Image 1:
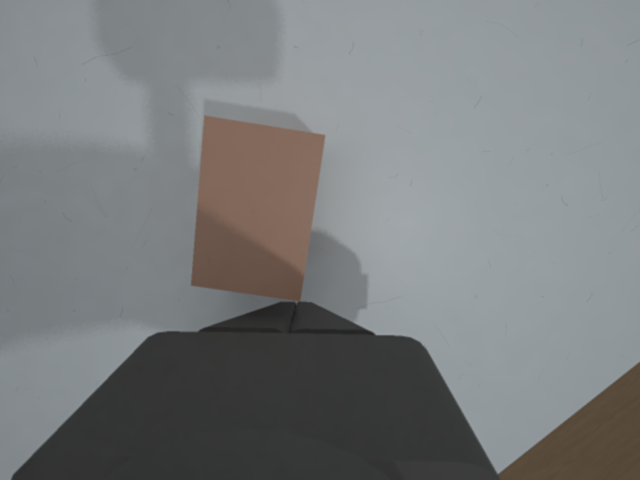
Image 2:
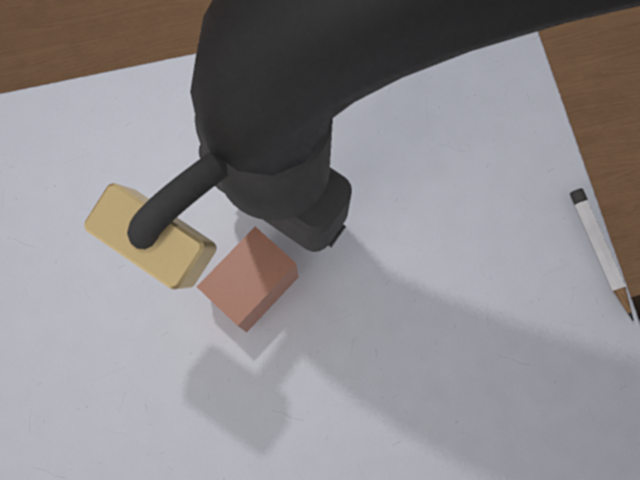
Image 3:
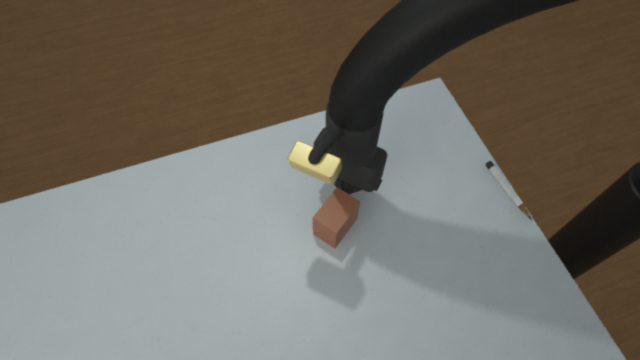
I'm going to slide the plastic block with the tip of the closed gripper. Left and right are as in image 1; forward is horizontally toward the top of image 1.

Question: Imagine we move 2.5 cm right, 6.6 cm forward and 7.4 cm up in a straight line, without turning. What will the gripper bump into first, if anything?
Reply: The plastic block
